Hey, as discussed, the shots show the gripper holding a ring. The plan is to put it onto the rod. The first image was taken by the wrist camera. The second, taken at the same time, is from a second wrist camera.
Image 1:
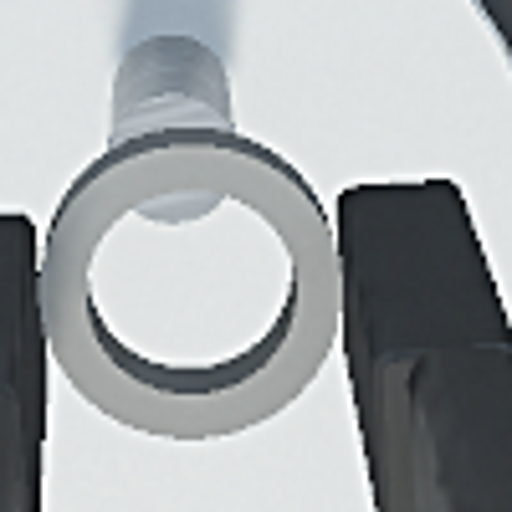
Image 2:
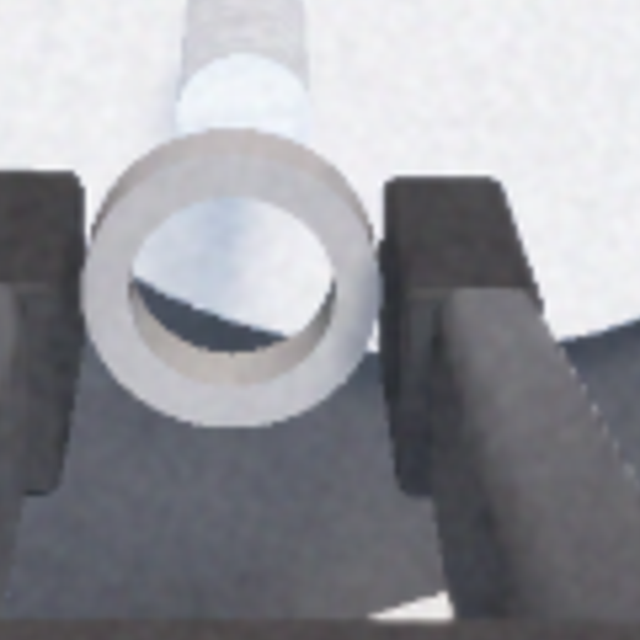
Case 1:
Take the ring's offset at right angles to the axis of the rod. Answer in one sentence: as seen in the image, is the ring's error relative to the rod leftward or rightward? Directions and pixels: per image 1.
Its error is rightward.

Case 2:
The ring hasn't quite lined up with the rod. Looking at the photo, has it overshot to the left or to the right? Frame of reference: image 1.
It has overshot to the right.
